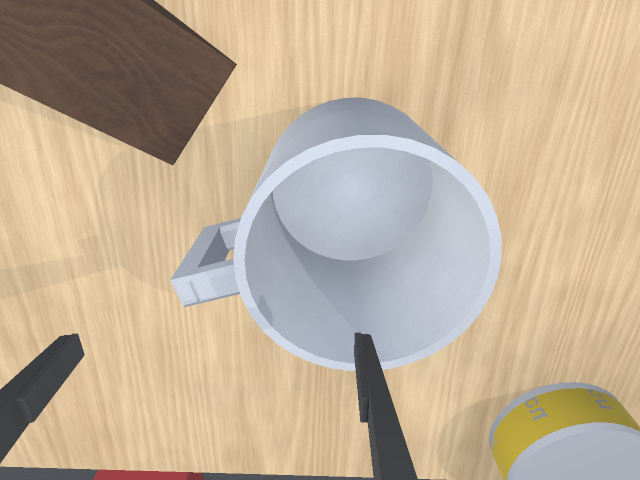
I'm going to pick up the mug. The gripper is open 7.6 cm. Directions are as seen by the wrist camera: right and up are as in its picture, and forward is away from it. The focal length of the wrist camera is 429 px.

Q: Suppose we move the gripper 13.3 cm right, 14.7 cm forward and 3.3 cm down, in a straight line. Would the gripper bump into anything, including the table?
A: Yes

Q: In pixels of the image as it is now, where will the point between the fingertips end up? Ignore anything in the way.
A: (487, 340)

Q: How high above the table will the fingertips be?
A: -1.6 cm

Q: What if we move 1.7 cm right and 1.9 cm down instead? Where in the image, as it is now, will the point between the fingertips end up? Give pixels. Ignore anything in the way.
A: (279, 412)

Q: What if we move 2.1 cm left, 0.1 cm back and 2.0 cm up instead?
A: (139, 271)

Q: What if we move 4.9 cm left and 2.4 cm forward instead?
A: (89, 325)

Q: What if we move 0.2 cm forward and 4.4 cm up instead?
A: (219, 186)

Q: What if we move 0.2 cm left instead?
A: (209, 343)

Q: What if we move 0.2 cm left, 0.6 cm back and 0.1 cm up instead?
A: (206, 343)

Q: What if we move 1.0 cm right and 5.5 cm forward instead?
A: (274, 310)
